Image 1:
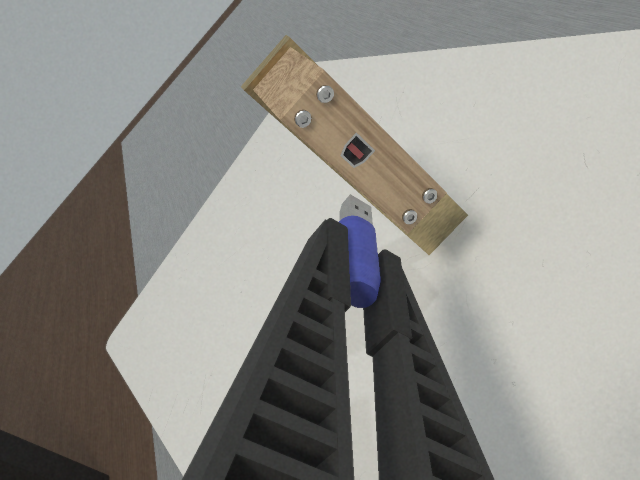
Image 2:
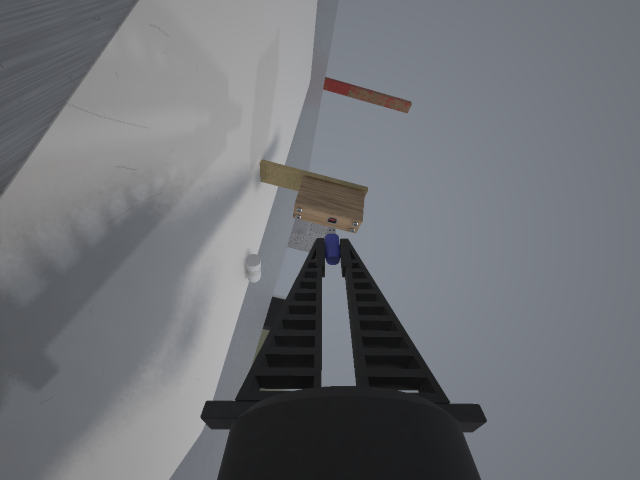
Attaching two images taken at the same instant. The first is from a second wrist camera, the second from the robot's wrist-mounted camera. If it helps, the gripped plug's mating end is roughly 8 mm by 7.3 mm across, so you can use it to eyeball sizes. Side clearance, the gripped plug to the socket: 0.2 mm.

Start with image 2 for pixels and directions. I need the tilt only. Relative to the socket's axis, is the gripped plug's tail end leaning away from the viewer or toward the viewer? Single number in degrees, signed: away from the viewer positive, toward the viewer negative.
-19
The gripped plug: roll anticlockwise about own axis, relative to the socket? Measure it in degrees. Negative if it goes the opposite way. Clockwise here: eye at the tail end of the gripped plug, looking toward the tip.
12
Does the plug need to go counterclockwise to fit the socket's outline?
No
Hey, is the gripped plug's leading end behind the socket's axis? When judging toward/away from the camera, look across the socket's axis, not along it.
no
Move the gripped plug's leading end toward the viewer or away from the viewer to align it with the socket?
away
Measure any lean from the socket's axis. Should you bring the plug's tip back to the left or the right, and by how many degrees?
The right, 7°
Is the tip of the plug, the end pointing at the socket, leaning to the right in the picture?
No
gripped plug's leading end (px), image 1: (353, 208)
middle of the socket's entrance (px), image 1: (356, 151)
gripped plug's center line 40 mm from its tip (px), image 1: (358, 294)
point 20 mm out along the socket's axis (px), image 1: (378, 171)
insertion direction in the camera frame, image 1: [-0.29, -0.43, 0.85]
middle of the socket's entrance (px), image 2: (332, 220)
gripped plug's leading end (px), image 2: (331, 230)
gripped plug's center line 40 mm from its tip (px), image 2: (333, 260)
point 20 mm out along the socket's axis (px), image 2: (329, 236)
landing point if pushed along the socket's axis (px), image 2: (334, 211)
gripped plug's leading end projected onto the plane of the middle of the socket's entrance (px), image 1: (331, 182)
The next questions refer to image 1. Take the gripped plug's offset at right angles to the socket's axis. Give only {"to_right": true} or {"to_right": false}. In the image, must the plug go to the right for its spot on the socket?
{"to_right": true}
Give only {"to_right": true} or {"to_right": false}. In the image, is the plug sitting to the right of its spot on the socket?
{"to_right": false}
